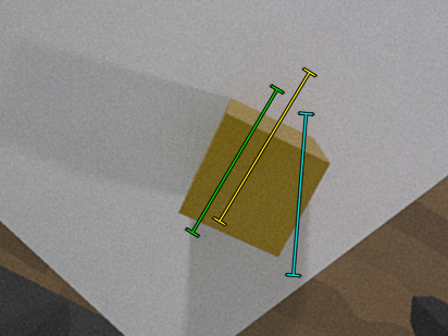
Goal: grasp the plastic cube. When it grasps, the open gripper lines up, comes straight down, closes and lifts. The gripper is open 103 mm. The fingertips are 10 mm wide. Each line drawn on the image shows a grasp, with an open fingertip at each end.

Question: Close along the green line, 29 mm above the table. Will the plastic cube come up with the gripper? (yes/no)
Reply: yes
